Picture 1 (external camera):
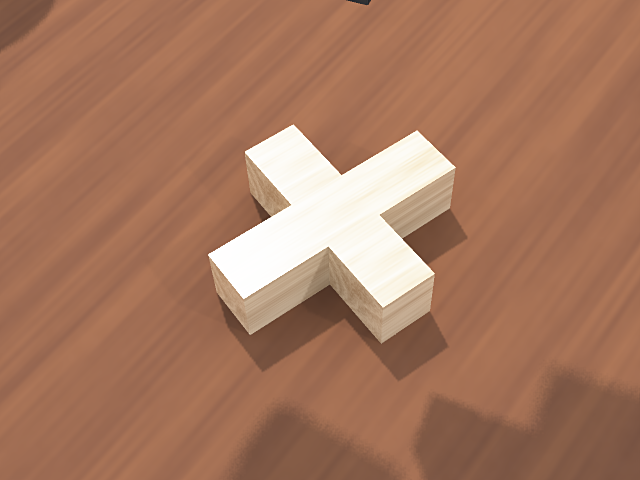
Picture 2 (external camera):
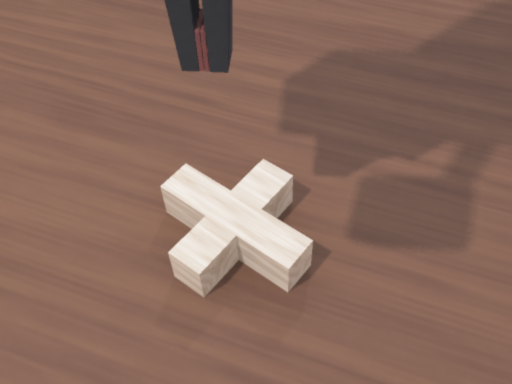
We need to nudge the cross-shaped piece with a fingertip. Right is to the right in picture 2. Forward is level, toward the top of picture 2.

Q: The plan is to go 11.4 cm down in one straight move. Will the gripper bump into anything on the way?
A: Yes
